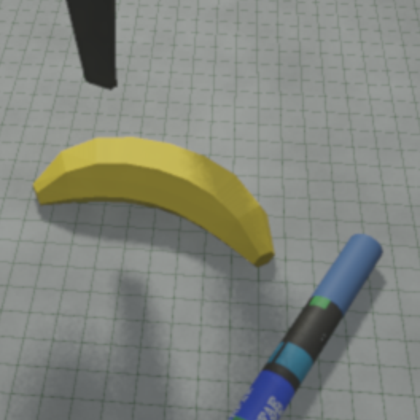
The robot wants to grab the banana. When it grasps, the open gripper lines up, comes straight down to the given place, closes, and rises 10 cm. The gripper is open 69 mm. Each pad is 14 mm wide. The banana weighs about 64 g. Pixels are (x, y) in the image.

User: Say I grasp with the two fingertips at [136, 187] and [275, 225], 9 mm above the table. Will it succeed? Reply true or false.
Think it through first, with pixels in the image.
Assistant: Way in: a finger hits the banana at [139, 148].
Answer: false
